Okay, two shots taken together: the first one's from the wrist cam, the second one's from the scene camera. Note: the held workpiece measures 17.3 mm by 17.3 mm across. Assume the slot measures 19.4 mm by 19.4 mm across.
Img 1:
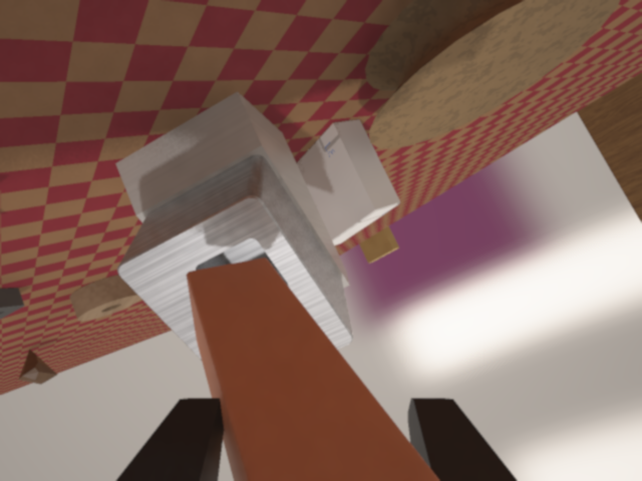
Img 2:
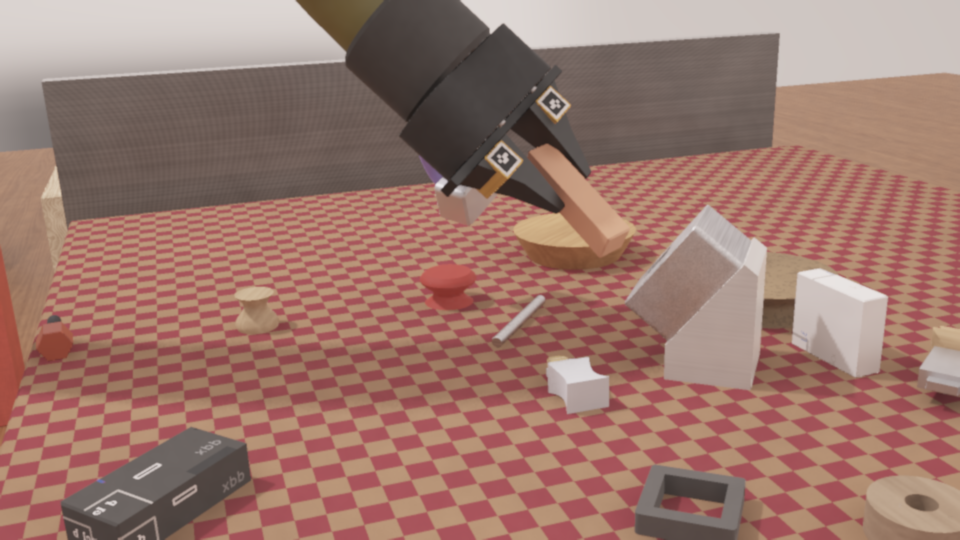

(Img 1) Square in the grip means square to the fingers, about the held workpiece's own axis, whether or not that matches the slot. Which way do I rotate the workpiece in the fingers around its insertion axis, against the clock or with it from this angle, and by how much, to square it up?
With the clock, 2°
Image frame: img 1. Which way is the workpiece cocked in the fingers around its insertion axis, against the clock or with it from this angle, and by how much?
Against the clock, 2°
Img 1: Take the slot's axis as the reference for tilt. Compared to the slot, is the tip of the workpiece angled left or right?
Left.
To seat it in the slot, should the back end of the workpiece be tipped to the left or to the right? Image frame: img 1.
left
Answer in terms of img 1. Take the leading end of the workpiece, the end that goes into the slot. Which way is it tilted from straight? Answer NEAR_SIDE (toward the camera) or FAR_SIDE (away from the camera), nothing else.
FAR_SIDE
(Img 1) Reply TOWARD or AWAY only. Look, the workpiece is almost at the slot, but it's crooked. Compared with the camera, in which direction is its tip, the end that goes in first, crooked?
AWAY
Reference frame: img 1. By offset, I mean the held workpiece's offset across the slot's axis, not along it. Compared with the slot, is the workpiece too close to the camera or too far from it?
Too close
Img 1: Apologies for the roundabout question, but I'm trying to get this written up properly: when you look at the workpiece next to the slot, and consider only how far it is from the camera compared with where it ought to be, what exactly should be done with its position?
Move it farther from the camera
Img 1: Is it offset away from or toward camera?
Toward
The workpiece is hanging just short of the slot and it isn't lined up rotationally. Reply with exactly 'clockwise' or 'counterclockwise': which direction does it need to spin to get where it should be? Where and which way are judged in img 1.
counterclockwise
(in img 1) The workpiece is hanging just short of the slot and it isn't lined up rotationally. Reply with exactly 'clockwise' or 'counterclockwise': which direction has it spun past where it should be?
clockwise
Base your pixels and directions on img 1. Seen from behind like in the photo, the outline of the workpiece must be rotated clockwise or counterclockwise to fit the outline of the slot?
counterclockwise
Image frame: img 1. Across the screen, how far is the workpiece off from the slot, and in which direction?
2.0 mm to the left
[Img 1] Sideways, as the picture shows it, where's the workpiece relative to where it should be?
Too far left
